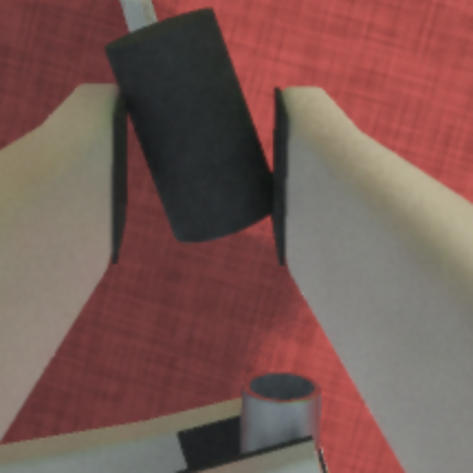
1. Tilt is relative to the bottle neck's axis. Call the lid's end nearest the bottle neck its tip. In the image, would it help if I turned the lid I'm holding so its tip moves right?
No
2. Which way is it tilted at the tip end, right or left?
right
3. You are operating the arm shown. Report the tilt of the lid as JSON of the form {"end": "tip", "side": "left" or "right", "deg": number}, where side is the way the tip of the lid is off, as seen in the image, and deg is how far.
{"end": "tip", "side": "right", "deg": 20}
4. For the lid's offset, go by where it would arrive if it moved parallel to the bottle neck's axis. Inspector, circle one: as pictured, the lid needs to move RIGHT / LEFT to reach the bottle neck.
Right
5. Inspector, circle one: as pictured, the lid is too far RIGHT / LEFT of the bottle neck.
Left
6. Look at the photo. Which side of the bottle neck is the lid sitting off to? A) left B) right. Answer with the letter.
A
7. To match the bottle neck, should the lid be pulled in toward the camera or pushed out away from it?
Pushed out
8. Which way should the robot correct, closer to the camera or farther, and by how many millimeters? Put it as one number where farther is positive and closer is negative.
+6 mm
